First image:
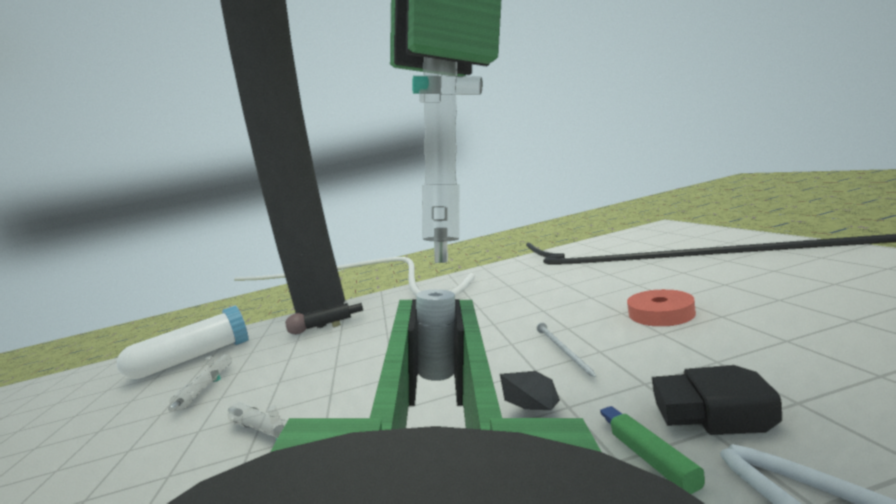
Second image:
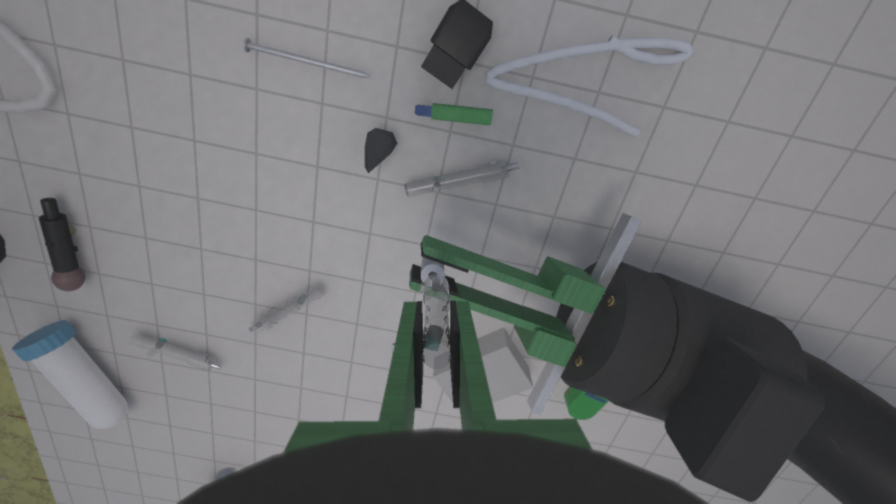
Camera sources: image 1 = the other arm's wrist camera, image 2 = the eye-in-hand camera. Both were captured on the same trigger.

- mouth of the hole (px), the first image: [435, 294]
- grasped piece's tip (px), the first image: [441, 261]
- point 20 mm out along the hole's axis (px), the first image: [435, 224]
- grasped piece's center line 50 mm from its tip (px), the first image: [440, 71]
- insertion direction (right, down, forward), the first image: [0.01, 0.98, 0.18]
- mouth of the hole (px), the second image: [432, 275]
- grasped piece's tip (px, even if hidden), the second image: [435, 280]
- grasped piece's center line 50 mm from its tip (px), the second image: [436, 332]
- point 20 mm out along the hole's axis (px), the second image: [432, 291]
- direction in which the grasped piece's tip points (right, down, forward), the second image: [0.00, -0.27, 0.96]
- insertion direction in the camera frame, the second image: [0.00, -0.27, 0.96]
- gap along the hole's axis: 9.6 mm
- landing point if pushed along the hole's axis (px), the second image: [435, 273]
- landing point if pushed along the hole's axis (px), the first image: [441, 295]
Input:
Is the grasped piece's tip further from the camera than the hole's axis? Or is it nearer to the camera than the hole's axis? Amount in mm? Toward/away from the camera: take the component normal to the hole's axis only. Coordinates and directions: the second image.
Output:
nearer, 1.1 mm
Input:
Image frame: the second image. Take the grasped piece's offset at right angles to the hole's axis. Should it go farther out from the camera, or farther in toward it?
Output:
Farther out from the camera, 1.1 mm.
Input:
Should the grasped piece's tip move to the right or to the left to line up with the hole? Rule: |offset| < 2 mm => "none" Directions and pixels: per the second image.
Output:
none
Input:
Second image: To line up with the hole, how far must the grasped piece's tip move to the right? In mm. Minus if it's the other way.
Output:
-1.4
